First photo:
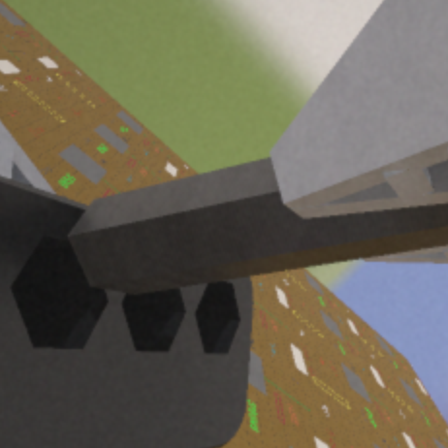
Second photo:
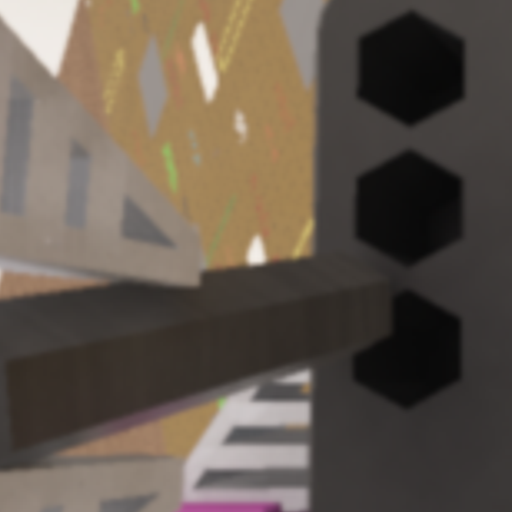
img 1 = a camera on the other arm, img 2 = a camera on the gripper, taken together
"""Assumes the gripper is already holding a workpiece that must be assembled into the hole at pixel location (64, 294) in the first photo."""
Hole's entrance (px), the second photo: (407, 349)
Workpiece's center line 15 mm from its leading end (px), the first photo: (209, 229)
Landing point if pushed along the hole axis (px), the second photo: (351, 306)
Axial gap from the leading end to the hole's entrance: 1.9 mm
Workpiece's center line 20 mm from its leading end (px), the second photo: (235, 330)

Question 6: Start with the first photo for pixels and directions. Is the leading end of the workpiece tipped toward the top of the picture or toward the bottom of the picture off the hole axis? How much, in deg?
8 degrees down

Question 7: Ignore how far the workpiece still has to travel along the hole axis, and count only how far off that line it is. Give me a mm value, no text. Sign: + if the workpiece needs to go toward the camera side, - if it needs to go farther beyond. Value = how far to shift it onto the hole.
5.9

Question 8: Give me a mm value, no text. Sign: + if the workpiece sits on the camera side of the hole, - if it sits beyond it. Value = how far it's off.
-5.9

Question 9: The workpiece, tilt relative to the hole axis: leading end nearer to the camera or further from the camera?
Further

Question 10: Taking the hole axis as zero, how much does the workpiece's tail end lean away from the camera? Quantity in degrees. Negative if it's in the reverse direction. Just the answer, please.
-11
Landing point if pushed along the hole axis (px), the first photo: (101, 248)
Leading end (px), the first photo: (114, 248)
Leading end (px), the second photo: (344, 304)
